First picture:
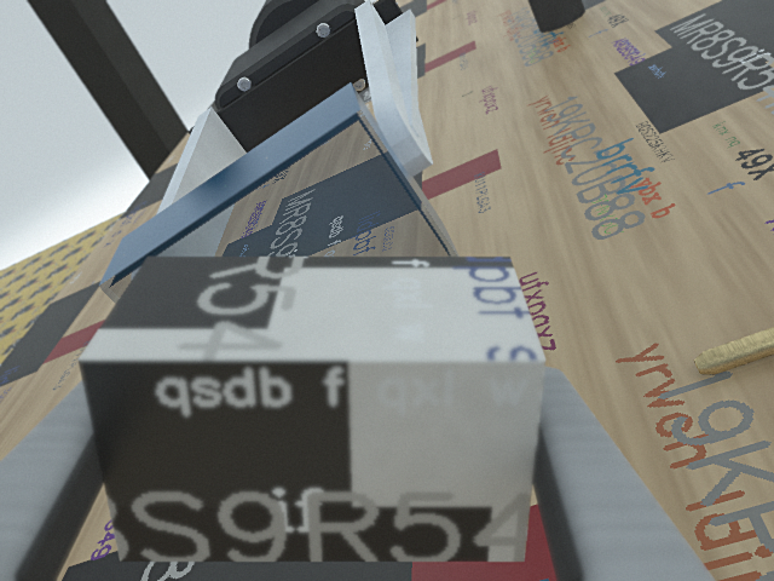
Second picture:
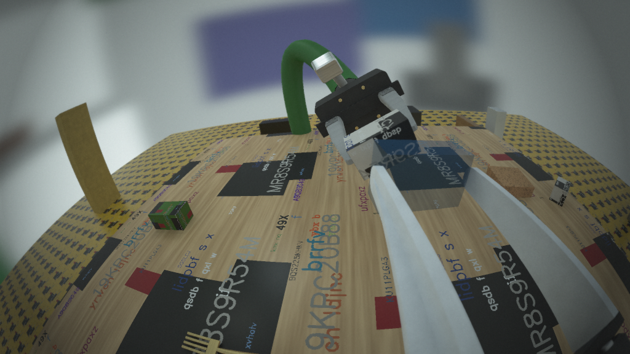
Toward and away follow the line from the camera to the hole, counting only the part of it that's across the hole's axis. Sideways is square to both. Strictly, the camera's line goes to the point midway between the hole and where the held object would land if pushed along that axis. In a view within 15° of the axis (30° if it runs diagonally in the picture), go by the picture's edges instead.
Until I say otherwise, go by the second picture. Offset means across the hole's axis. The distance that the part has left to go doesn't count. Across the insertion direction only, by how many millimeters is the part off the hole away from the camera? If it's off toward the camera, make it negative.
-4 mm

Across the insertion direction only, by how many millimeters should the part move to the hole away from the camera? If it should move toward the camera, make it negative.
+4 mm

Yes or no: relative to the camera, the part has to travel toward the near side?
No

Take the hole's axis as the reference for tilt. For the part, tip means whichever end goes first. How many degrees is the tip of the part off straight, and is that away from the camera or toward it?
2°, toward the camera

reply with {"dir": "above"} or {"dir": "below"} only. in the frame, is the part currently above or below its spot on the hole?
{"dir": "below"}

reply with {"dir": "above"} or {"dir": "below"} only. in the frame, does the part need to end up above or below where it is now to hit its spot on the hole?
{"dir": "above"}

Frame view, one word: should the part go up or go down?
up

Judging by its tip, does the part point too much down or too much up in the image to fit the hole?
down
